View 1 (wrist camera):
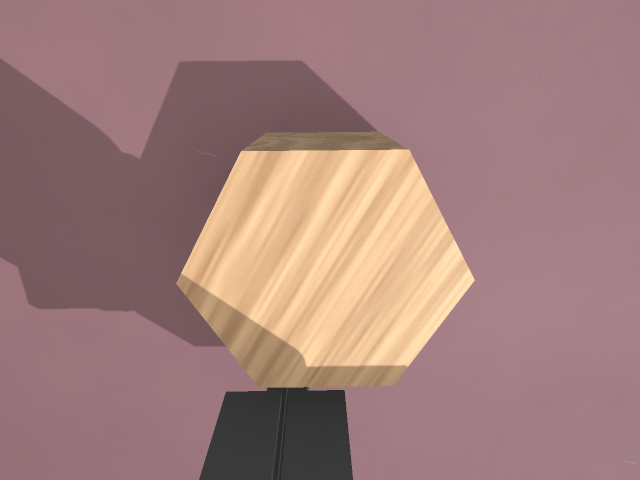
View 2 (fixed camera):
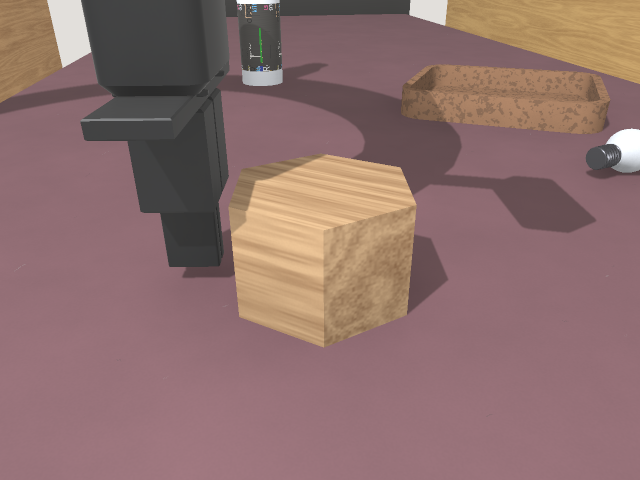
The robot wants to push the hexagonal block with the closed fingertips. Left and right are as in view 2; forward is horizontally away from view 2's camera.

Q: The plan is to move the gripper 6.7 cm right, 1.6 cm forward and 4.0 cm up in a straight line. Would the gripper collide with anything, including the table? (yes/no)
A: yes
